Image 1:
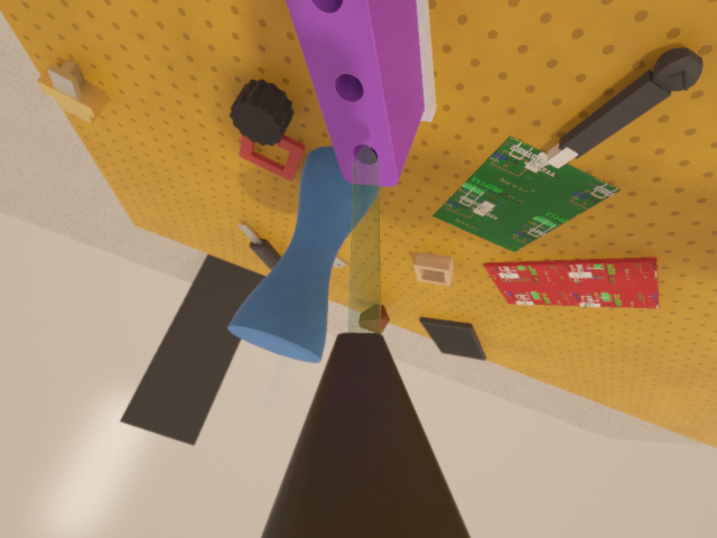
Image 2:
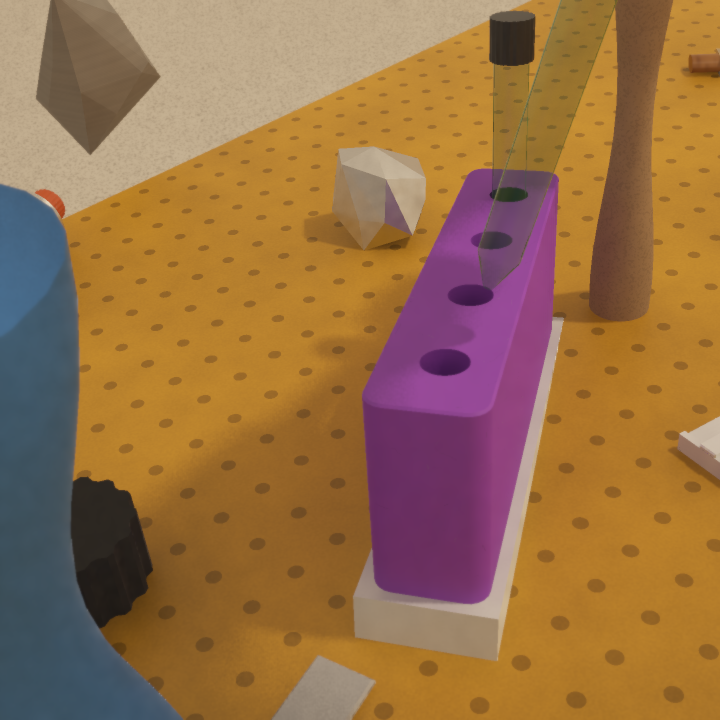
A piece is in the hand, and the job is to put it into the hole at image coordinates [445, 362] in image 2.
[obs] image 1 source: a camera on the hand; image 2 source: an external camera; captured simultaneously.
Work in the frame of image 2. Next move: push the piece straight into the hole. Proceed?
No. Tilt the piece's tail end 15 deg left and 9 deg to the far side, pivoting on its tip. Move the piece 9 mm left and 13 mm to the near side. Then slide it straight in.
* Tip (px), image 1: [366, 147]
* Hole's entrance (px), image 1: [365, 154]
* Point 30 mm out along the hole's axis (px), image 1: [342, 207]
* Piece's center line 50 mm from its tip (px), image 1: [365, 263]
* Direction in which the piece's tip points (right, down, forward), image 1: [0.02, -0.88, 0.48]
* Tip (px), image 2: [488, 286]
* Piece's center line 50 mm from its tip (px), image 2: [562, 75]
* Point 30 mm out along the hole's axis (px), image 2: [443, 233]
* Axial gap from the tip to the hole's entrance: 11 mm
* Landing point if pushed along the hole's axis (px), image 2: [487, 332]
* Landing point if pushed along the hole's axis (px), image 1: [375, 127]

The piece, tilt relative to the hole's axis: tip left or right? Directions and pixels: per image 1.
Left

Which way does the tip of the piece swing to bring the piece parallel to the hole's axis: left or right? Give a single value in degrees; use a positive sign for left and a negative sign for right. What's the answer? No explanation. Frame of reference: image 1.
-17
